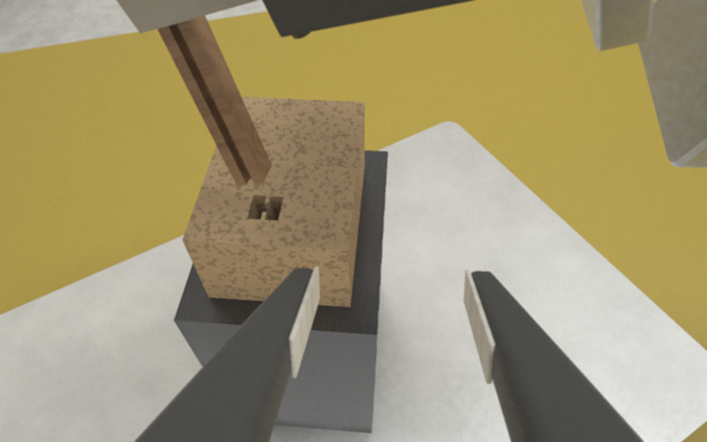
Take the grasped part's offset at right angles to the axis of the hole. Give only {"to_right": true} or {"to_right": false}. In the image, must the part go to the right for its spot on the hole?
{"to_right": true}
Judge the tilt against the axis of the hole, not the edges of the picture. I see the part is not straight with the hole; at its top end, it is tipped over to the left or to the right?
It is tipped to the left.
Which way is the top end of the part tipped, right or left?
It's tipped left.
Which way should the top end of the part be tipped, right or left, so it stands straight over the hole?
It should be tipped right.
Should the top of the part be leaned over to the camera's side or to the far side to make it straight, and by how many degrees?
To the camera's side, 19 degrees.
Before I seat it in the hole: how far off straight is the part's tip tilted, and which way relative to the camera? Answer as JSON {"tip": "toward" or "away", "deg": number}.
{"tip": "toward", "deg": 19}
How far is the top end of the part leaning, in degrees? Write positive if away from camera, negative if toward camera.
+19°
